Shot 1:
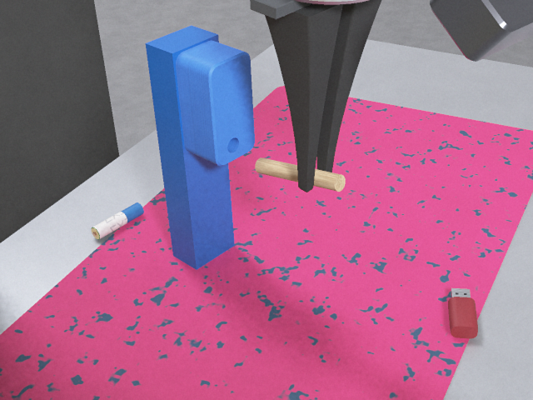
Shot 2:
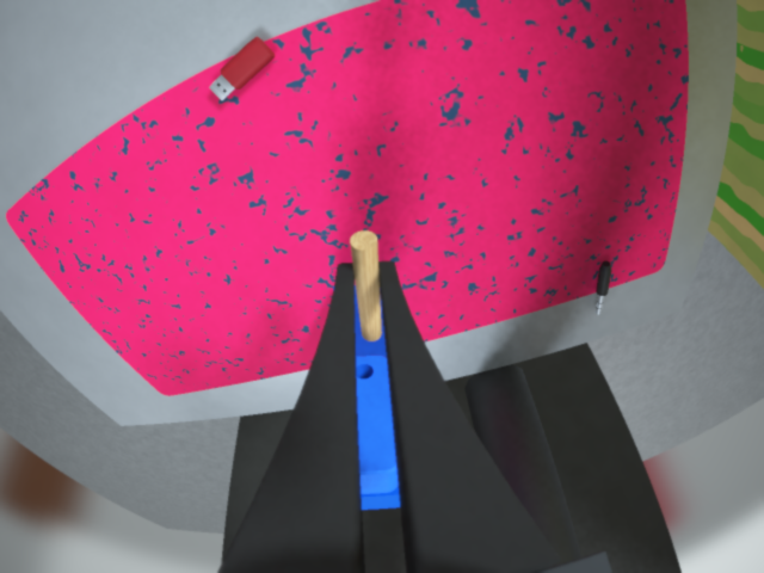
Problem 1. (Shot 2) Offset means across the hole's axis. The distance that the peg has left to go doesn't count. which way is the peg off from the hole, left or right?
right
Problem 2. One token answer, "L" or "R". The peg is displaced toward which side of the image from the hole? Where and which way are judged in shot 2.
R
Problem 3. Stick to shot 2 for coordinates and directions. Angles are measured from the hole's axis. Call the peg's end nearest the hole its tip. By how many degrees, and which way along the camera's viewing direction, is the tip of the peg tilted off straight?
10° away from the camera
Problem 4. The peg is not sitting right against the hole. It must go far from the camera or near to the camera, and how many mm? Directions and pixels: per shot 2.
Near to the camera, by 1.5 mm.
